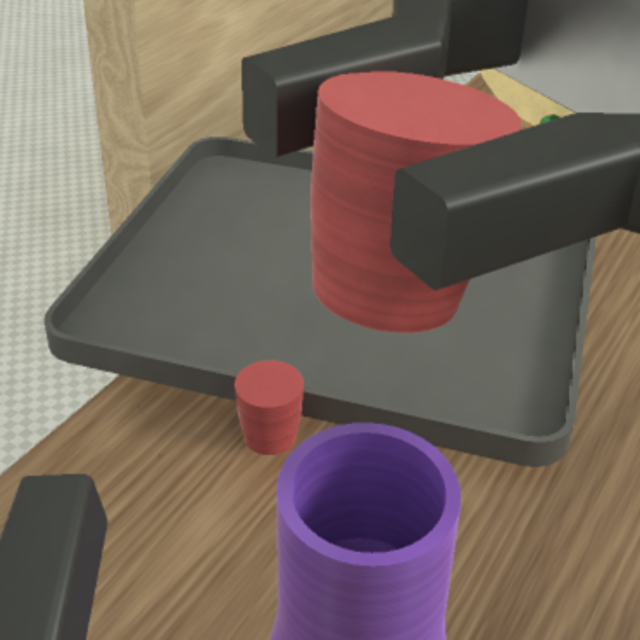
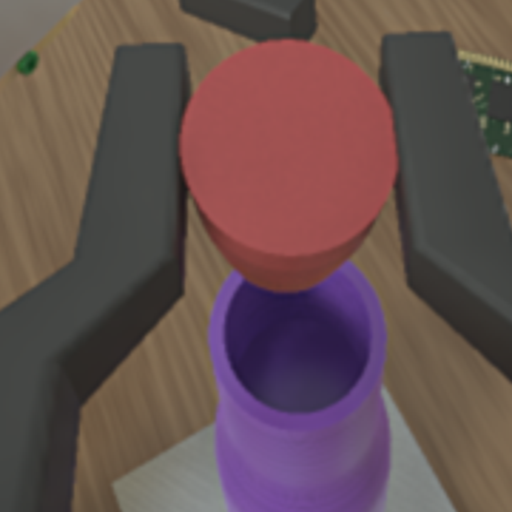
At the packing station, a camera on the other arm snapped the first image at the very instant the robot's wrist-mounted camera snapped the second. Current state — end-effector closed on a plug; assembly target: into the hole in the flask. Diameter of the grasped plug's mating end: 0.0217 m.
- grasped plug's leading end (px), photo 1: (385, 292)
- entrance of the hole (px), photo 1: (368, 488)
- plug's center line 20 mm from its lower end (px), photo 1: (413, 141)
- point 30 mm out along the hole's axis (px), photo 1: (379, 325)
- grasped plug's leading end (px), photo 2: (284, 213)
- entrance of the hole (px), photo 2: (297, 330)
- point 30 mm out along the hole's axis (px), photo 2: (292, 236)
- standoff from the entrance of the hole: 36 mm
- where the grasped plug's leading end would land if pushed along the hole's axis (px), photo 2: (291, 329)
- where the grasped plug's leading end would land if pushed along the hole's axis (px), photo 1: (371, 493)
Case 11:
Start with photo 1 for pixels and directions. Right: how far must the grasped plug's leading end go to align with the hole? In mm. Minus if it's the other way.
0
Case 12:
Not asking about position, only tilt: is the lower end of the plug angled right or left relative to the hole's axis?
left
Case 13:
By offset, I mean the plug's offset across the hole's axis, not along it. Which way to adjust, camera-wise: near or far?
Far.
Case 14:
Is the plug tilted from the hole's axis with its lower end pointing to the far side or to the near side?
near side
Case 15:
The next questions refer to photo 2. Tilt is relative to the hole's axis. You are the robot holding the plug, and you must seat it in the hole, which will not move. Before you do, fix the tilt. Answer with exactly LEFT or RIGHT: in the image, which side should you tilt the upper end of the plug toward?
LEFT
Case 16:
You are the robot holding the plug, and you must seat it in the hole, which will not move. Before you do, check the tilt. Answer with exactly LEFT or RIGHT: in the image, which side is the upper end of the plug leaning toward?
RIGHT
